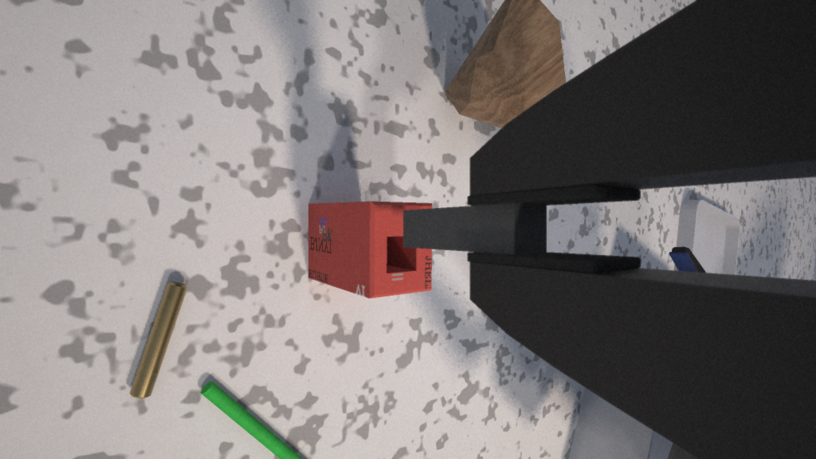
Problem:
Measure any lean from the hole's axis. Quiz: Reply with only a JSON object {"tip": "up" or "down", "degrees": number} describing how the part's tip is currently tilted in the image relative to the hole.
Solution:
{"tip": "down", "degrees": 1.8}

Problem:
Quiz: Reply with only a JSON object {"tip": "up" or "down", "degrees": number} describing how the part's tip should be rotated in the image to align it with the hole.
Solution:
{"tip": "up", "degrees": 1.8}

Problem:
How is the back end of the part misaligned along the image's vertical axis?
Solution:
Tilted up

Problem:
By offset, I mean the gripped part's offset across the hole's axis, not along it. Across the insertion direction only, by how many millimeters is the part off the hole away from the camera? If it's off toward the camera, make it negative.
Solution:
-3 mm

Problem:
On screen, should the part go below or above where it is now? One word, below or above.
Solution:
below
